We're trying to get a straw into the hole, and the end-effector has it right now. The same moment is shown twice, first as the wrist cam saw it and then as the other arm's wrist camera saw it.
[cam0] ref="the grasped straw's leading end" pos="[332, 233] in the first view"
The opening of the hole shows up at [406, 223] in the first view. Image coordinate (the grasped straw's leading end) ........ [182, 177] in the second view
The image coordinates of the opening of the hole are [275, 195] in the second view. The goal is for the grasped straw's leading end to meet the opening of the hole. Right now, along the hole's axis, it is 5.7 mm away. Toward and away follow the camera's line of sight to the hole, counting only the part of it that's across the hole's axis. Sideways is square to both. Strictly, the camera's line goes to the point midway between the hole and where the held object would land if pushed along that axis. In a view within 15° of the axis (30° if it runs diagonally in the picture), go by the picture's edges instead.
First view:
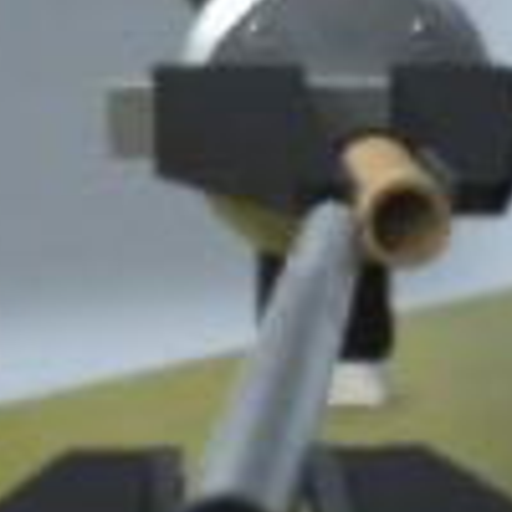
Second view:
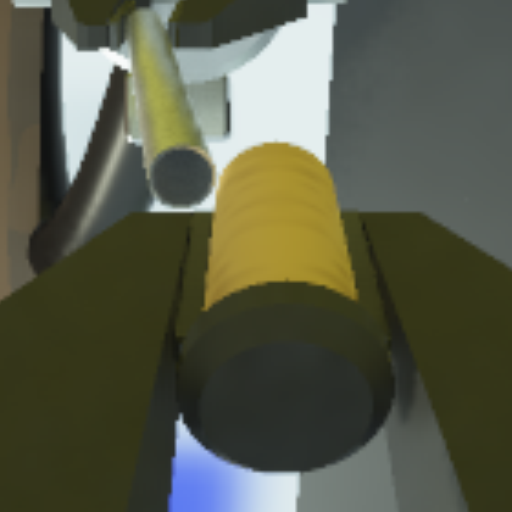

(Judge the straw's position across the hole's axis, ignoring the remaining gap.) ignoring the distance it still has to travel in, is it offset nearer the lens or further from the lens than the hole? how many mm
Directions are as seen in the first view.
nearer the lens, 5.4 mm
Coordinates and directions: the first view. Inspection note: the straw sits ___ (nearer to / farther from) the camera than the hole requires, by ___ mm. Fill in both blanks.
Nearer to, 5.4 mm
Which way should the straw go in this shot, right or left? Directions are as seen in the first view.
It should go right.
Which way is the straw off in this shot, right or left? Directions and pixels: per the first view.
It's off to the left.
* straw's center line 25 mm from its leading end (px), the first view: [315, 288]
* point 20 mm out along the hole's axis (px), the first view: [432, 264]
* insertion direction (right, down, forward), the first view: [0.00, -0.36, 0.93]
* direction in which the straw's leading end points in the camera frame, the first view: [0.19, -0.36, 0.92]
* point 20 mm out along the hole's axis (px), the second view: [272, 134]
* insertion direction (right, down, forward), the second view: [0.00, 0.36, -0.93]
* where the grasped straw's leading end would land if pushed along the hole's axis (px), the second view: [178, 197]
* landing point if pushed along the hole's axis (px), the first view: [328, 222]
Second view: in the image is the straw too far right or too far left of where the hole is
too far left
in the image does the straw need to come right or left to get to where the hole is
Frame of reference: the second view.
right
